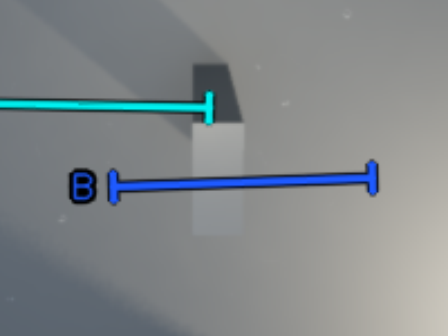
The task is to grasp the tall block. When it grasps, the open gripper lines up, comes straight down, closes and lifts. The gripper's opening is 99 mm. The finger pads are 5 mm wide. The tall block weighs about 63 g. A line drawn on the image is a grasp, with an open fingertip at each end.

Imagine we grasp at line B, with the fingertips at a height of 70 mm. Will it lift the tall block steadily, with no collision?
Yes.
